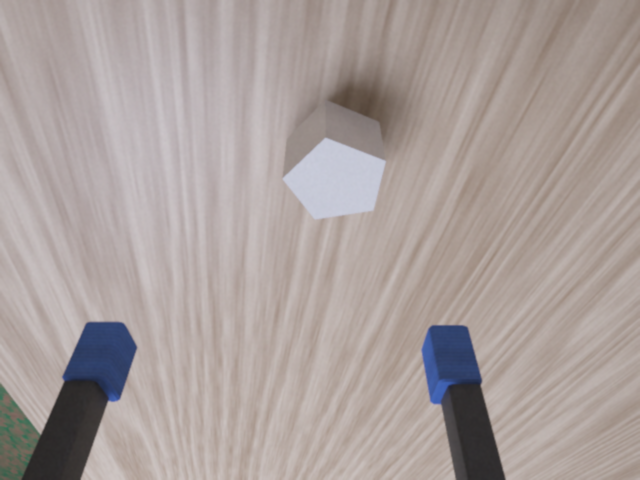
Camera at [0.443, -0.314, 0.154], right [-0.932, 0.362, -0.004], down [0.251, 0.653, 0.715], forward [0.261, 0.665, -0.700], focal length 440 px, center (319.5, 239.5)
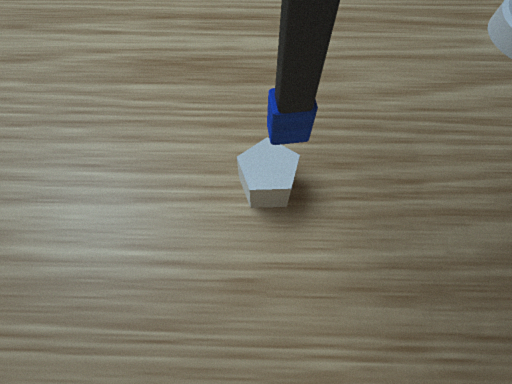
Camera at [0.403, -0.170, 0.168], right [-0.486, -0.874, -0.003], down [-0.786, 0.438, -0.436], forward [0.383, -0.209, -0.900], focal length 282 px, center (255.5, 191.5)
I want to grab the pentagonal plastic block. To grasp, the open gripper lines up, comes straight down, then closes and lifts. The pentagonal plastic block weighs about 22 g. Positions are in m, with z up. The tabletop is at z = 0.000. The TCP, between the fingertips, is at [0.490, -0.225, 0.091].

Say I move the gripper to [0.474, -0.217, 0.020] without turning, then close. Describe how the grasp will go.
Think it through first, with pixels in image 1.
Open fingertips: [237, 174] and [440, 177]
Their height above the table: 0.020 m
Way in: clear.
The fingers overlap it by 0.006 m from their tips.
Width at the pads: 0.035 m
Once gripped, the pads press on it head-on.
Weight: about 22 g
Center of mass: [335, 162], 0.001 m horizontally from the middle of where it's gripped
The pads can hold that.
Answer: It's held firmly, and lifts cleanly.

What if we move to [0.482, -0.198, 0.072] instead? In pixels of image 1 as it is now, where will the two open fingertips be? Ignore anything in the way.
[222, 320] and [456, 322]

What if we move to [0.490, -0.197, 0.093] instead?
[190, 388] and [444, 390]

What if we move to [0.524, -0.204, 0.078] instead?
[100, 352] and [329, 354]

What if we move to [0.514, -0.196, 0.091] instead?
[127, 394] and [367, 397]
